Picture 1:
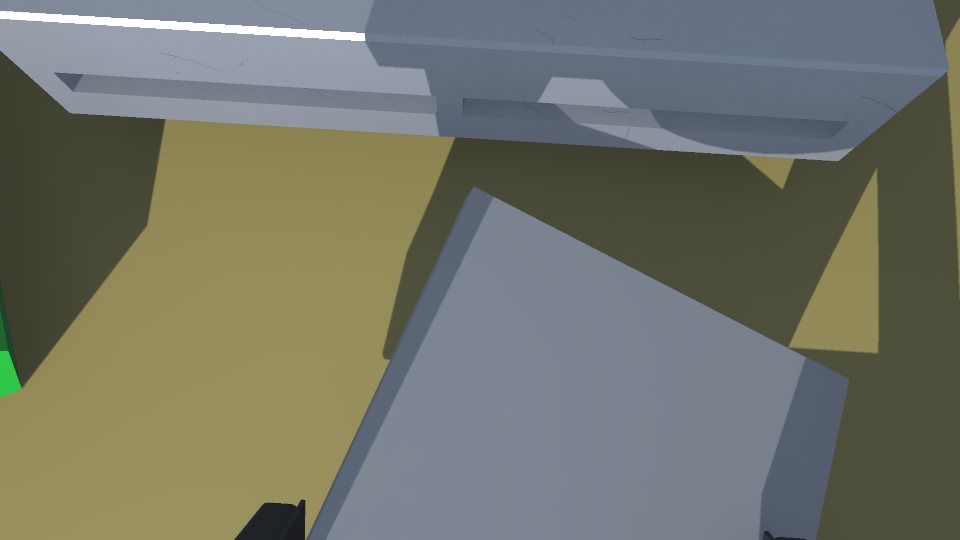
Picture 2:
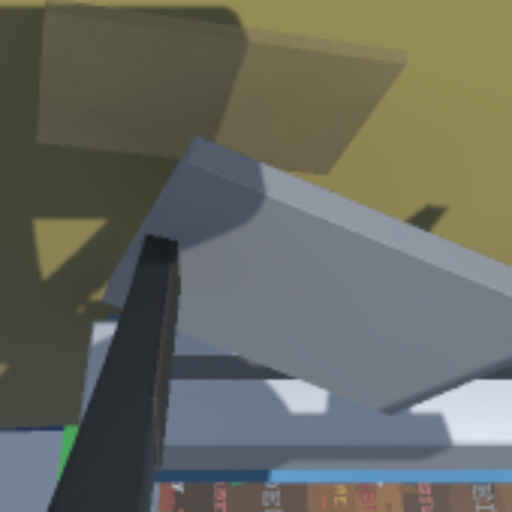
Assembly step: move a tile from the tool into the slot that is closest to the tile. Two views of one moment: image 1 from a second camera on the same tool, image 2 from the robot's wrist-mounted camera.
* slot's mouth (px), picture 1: [651, 118]
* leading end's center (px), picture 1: [662, 289]
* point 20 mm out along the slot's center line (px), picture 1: [655, 219]
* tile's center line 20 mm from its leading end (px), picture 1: [622, 409]
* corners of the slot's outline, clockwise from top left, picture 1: [463, 97], [850, 121], [831, 139], [463, 116]
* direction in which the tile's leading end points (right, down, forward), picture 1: [0.39, -0.87, 0.30]
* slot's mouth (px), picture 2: [246, 367]
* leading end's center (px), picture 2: [250, 347]
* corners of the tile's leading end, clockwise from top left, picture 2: [109, 279], [391, 391], [389, 415], [101, 301]
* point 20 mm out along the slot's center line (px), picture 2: [246, 345]
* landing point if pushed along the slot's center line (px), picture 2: [248, 385]
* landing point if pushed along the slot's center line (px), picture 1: [654, 105]

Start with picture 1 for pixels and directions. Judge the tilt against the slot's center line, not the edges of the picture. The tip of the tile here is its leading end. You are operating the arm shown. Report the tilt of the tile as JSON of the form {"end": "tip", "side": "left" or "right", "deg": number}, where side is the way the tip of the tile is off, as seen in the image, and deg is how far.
{"end": "tip", "side": "right", "deg": 18}

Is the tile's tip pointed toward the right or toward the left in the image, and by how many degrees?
Toward the right, 18°

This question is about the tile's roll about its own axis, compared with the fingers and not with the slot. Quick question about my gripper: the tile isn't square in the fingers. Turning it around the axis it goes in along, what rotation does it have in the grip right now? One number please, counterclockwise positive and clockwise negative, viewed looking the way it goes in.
-15°

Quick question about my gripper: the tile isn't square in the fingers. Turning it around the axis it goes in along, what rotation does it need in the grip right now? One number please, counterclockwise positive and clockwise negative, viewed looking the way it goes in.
15°

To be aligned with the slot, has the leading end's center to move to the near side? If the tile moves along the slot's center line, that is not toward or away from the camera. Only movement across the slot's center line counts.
no

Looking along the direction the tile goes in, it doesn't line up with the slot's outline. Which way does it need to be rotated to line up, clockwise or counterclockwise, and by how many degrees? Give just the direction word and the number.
counterclockwise 15

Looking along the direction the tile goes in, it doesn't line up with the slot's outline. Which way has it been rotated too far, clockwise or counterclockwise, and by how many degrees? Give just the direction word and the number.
clockwise 15

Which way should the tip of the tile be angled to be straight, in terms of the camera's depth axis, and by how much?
Toward the camera, 6°

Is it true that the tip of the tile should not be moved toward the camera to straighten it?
No

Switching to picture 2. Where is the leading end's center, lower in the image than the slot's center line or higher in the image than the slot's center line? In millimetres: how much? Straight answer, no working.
4.0 mm lower

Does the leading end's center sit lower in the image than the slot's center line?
yes

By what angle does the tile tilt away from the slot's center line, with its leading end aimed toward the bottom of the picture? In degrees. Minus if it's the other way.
0
